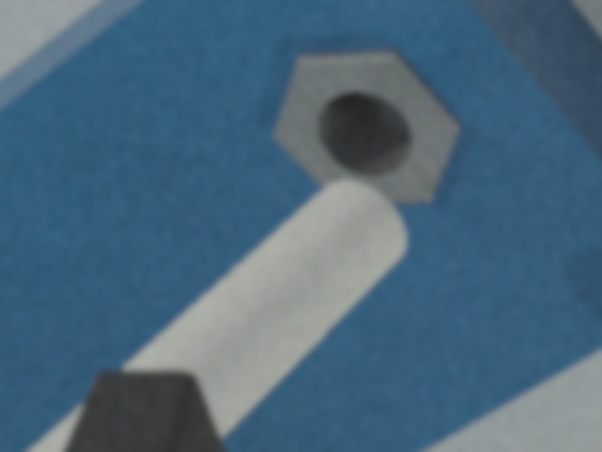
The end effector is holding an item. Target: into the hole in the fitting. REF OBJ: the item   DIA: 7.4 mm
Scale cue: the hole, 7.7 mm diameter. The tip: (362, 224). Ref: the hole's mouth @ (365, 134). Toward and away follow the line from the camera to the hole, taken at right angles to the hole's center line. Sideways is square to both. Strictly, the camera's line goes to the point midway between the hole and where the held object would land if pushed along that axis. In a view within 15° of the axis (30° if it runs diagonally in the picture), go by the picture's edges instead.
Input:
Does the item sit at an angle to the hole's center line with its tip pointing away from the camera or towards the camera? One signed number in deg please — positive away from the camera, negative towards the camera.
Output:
-10
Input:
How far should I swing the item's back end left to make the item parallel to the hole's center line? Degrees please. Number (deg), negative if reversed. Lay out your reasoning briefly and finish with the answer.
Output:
Tip at (362, 224)
20 mm back along its center line: (204, 373)
If it were straight, that would be at (293, 381)
The difference has a component of 84.3 px left
At about 15.94 px/mm, that's 84.3 / 15.94 = 5.3 mm
Its back end leans asin(5.3 / 20) = 15° that way, so its tip points right
Answer: -15
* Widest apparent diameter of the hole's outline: 99 px
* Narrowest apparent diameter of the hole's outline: 80 px
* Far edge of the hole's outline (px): (348, 170)
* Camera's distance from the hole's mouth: 14.1 cm
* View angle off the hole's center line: 32 degrees
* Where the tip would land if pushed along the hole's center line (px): (400, 137)
